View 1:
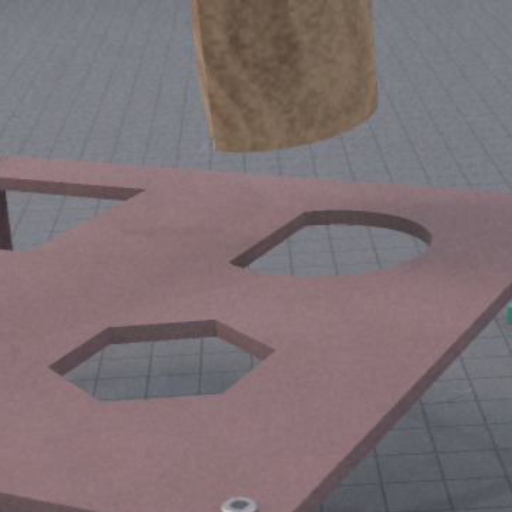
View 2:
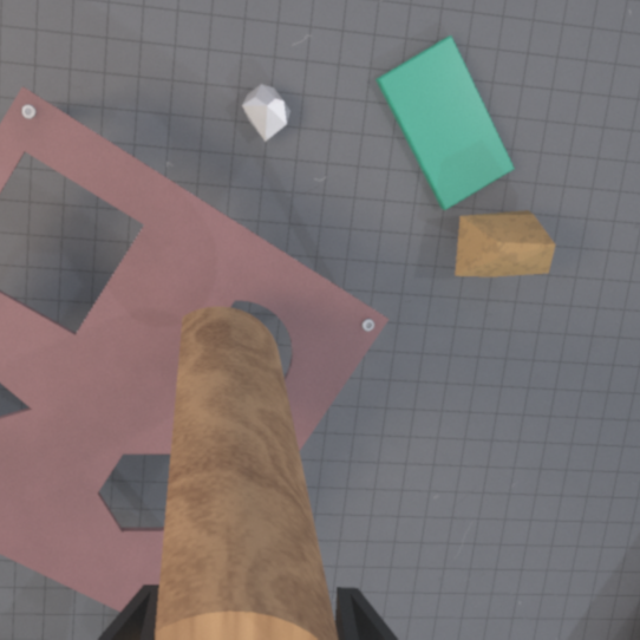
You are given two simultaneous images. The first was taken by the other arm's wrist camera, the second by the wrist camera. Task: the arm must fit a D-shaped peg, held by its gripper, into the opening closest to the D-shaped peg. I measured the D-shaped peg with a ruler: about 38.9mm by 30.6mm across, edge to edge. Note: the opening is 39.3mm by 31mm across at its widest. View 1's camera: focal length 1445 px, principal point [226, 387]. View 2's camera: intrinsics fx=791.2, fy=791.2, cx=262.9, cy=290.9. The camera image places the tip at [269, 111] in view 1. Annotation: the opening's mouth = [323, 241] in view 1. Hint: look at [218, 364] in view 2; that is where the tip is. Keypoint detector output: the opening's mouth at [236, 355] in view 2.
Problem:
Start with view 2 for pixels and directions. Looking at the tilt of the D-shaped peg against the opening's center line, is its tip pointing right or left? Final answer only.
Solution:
right
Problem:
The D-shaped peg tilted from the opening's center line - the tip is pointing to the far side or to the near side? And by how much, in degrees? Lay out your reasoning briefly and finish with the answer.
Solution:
Tip at [218, 364]
50 mm back along its center line: [220, 445]
If it were straight, that would be at [233, 424]
The difference has a component of 17.2 px to the far side
At about 3.65 px/mm, that's 17.2 / 3.65 = 4.7 mm
Its tail end leans asin(4.7 / 50) = 5° that way, so its tip points to the near side
Answer: 5° to the near side
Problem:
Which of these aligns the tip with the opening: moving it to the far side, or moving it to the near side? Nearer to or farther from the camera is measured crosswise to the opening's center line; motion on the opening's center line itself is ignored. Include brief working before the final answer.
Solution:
View 2: tip at [218, 364], opening at [236, 355]
View 1: tip at [269, 111], opening at [323, 241]
Let g be the gap along the axis, d the offset away from view 2's camera, and s the offset to the right in view 2
s ≈ -6.7 mm
In view 2 it looks 0.6 mm out along the axis: 0.31 g + 0.95 d + 0.04 s = 0.6
In view 1 it looks 23.6 mm out along the axis: 0.95 g - 0.28 d + 0.12 s = 23.6
Solving: g = 23.7 mm, d = -6.8 mm
Answer: far side
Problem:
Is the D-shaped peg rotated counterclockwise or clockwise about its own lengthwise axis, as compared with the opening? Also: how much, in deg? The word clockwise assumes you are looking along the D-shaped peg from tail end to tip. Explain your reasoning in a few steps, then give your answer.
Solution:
Across its tip, its midline runs from [169, 364] to [266, 364]
Matched to the opening, that would run from [176, 340] to [258, 387]
So it's rolled about 32° counterclockwise
Answer: 32° counterclockwise
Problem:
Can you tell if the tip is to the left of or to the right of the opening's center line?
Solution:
left
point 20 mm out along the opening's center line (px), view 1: [319, 133]
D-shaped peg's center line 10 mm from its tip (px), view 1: [263, 56]
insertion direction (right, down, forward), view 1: [0.06, 0.92, 0.39]
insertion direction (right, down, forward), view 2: [-0.13, -0.22, 0.97]
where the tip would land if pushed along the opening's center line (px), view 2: [212, 343]
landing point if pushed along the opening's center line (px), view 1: [275, 237]
